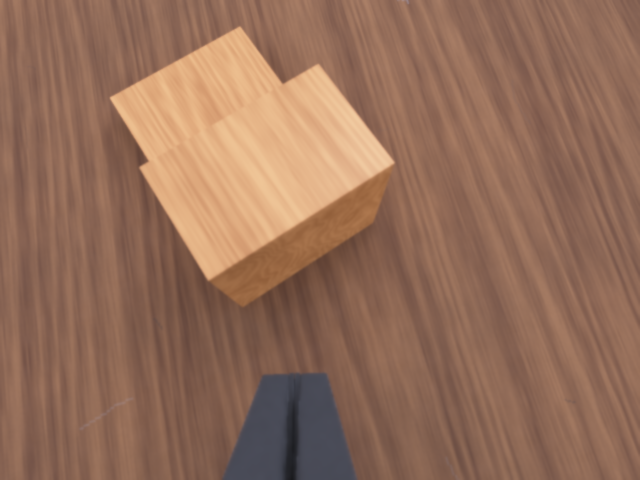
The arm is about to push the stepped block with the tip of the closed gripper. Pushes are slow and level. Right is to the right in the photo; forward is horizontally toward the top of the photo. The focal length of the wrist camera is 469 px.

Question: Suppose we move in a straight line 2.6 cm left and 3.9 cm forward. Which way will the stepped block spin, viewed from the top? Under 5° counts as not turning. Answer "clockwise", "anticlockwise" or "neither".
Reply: clockwise

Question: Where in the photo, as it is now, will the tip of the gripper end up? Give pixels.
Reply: (199, 231)
